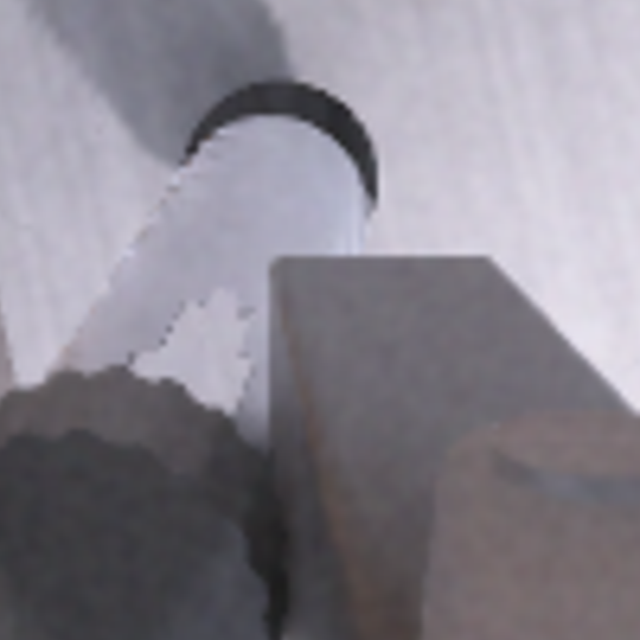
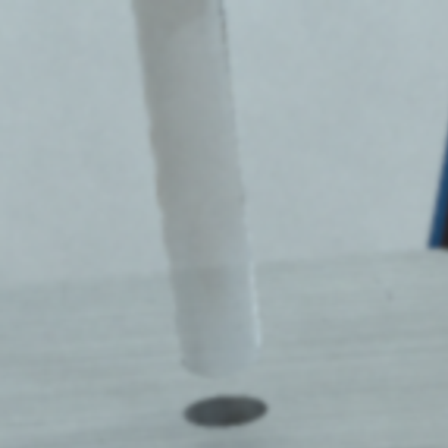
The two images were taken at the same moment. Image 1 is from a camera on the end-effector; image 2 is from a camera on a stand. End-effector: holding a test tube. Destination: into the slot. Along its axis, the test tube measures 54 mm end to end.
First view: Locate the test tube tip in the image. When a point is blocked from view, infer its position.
[273, 208]
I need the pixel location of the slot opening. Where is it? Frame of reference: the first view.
[280, 178]
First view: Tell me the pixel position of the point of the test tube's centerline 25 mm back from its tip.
[204, 352]
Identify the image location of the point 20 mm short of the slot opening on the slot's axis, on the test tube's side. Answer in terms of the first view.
[312, 292]
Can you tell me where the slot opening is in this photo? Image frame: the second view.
[225, 411]
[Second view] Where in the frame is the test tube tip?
[220, 359]
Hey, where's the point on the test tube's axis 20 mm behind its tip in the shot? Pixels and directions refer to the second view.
[198, 177]
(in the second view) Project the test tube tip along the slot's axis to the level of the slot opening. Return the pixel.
[223, 413]
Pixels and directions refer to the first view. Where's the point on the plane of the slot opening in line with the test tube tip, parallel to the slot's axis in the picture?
[265, 178]
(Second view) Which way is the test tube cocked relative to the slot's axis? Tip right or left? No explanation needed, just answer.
right
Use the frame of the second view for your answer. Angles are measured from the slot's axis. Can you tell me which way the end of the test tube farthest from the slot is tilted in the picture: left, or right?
Left
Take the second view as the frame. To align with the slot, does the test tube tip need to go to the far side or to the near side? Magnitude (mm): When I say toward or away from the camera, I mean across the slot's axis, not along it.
1 mm to the far side
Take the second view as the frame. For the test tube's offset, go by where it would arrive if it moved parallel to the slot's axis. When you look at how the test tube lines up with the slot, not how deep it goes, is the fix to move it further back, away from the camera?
Yes
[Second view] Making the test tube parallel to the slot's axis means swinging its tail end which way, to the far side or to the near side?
far side
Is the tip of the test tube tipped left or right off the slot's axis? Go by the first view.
right
